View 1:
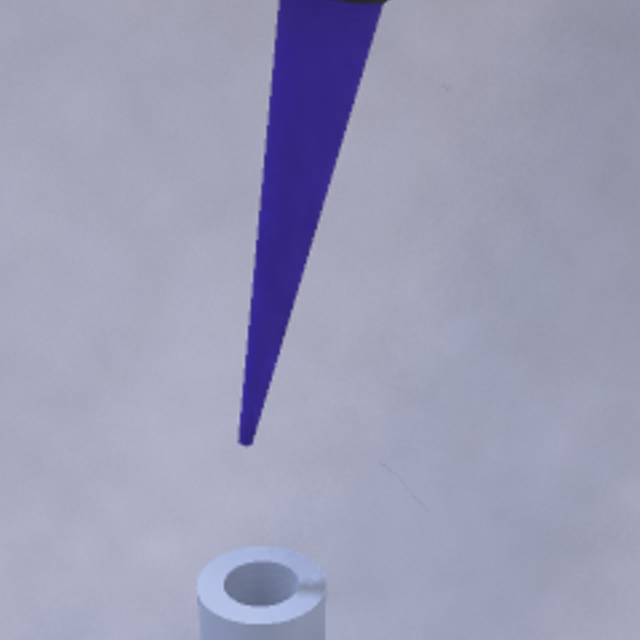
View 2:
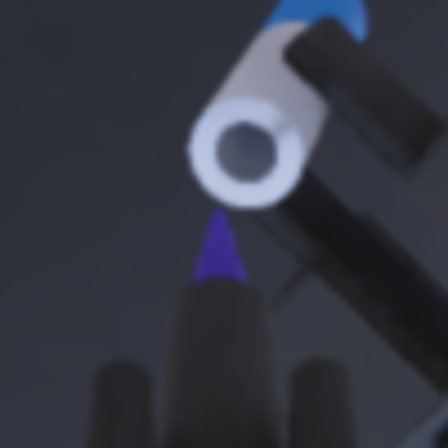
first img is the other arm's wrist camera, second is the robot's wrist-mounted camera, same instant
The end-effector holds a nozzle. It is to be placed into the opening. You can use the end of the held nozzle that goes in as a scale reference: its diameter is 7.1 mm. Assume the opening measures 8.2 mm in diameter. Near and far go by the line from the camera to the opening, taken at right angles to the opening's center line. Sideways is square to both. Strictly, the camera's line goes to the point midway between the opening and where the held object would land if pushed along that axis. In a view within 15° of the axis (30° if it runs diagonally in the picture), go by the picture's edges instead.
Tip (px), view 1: [245, 441]
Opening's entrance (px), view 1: [261, 583]
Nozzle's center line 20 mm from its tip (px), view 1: [286, 227]
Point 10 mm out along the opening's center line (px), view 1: [258, 502]
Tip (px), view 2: [218, 214]
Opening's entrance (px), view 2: [246, 153]
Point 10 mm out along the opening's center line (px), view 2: [230, 180]
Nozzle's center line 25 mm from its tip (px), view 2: [219, 283]
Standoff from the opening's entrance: 17 mm
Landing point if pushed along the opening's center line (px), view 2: [246, 164]
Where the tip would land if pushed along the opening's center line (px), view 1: [251, 589]
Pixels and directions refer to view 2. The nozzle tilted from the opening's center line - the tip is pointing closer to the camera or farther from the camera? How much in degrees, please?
10.0° farther
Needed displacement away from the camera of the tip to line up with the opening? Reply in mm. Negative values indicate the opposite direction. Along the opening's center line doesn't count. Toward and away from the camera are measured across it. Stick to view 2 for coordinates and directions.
-1
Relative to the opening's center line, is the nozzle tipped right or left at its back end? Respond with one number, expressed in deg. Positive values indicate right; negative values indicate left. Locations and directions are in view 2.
8.0
